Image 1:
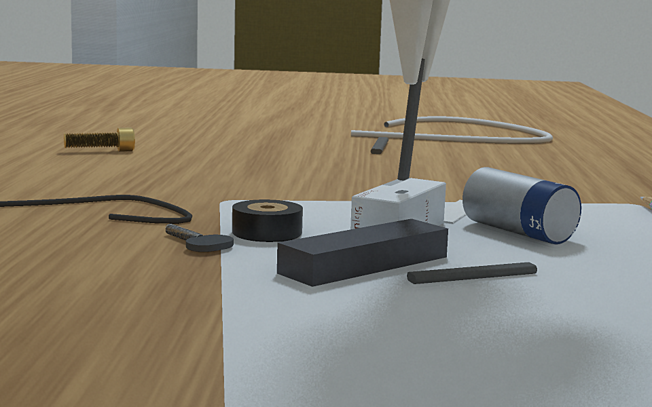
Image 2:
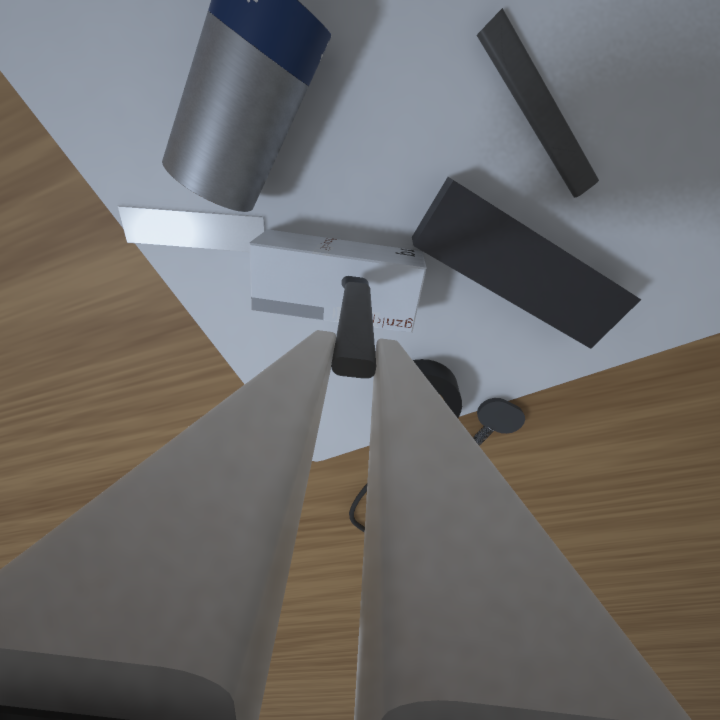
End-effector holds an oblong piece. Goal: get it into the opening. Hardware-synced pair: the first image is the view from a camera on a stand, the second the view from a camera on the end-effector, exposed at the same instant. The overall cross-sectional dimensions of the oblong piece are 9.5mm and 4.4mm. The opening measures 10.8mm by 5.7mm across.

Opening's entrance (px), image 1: [401, 191]
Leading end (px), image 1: [403, 178]
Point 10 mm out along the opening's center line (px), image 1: [402, 174]
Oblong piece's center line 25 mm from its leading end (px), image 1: [409, 134]
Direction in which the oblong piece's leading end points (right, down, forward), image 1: [-0.10, 0.95, 0.31]
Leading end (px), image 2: [357, 288]
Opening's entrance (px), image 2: [355, 283]
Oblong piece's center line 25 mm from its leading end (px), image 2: [356, 308]
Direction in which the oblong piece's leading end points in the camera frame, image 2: [0.01, -0.42, 0.91]
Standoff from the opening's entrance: 8 mm
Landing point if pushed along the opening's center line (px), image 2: [359, 281]
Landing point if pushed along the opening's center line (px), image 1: [402, 192]
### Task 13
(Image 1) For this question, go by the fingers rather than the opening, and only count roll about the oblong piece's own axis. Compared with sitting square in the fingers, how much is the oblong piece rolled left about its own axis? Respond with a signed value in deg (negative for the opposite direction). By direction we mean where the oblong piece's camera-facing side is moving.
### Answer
-0.1
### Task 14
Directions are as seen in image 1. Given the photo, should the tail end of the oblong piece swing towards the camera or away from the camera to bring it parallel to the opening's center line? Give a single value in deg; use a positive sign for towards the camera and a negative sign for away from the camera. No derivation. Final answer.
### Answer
-5.4
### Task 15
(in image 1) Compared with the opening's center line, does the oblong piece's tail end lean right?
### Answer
Yes
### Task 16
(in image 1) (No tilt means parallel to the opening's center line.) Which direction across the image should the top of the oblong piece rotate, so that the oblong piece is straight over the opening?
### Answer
Left
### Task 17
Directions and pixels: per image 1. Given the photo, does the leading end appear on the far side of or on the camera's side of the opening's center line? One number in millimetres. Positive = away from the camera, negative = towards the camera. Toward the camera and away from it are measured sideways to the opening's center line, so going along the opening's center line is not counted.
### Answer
-2
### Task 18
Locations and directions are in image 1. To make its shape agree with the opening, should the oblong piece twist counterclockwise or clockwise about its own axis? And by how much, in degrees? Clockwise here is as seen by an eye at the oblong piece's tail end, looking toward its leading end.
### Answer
0.0°
